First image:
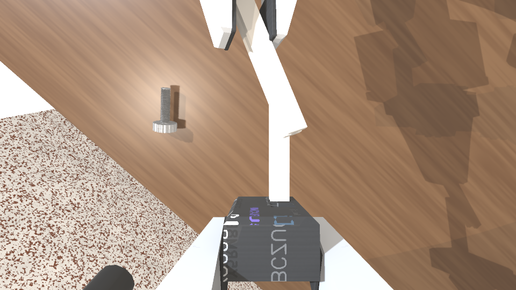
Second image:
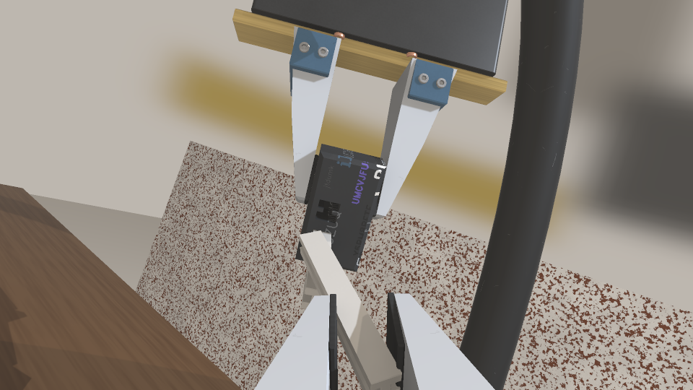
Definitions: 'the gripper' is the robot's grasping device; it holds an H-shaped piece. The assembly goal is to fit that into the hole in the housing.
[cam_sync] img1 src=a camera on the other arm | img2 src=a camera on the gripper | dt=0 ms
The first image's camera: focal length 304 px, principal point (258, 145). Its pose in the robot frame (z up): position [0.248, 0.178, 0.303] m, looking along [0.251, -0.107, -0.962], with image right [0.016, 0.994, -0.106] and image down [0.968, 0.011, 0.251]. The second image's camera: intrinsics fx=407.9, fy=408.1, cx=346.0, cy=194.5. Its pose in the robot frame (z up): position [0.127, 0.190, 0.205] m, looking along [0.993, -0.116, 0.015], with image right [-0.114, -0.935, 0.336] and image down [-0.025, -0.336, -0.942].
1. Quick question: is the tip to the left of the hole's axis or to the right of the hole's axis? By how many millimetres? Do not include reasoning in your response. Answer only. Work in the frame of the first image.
4.9 mm right
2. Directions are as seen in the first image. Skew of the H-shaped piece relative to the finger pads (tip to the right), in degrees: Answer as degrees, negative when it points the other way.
19
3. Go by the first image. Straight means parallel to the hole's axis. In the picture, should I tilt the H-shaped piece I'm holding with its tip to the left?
Yes
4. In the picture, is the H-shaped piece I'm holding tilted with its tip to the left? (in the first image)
No
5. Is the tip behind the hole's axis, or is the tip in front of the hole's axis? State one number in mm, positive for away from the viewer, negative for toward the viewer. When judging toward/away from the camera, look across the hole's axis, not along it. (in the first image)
3.4
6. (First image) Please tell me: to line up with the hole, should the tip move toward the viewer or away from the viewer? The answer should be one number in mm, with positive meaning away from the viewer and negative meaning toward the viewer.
-3.4
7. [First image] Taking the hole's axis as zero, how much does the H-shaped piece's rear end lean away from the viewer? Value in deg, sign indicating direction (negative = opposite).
4
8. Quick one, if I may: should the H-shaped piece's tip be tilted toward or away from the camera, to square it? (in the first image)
Away
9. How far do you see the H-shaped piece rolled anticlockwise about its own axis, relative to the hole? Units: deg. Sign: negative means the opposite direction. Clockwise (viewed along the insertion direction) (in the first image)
16
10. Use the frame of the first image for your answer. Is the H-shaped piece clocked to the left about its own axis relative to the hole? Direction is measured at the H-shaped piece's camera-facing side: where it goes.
no
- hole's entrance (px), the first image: (282, 204)
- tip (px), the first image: (294, 133)
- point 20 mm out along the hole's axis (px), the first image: (282, 151)
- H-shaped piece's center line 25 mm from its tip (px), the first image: (270, 75)
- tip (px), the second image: (310, 241)
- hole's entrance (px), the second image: (327, 211)
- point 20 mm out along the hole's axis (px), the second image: (326, 229)
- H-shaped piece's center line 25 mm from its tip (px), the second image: (332, 285)
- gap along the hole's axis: 27.1 mm
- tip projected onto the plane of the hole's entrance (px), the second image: (314, 215)
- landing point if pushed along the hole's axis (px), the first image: (295, 203)
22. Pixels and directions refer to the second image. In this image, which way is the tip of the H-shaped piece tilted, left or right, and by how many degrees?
Left, 20 degrees
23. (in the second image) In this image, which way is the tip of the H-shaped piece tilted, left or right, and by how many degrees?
Left, 20 degrees
